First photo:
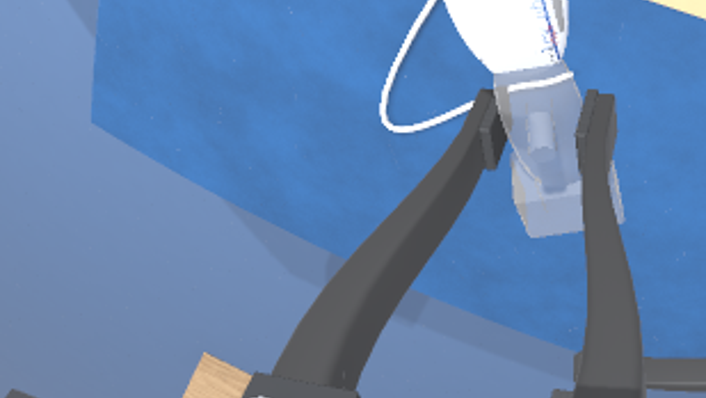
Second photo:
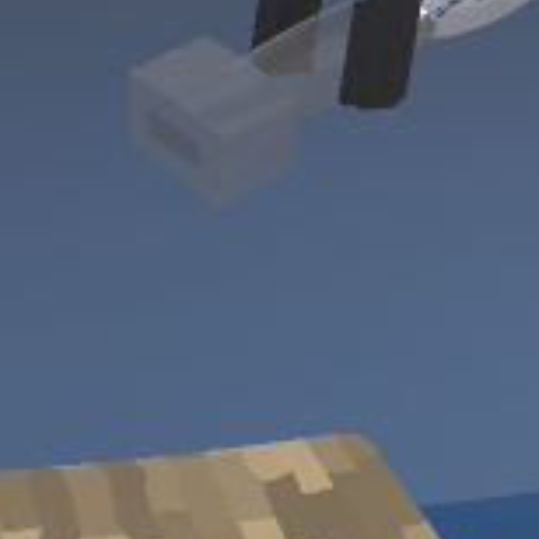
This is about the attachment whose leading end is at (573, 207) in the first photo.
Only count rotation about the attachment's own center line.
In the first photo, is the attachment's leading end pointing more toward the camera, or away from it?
Away

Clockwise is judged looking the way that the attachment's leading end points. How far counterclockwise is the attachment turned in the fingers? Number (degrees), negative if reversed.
12.5
